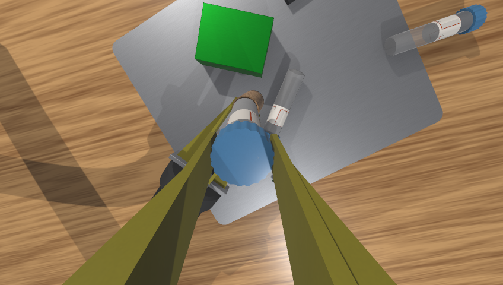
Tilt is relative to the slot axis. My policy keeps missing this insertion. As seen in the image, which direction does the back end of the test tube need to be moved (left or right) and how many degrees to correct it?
Left, 11 degrees

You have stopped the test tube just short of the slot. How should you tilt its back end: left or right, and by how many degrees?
Left, 11°

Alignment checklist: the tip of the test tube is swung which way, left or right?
left
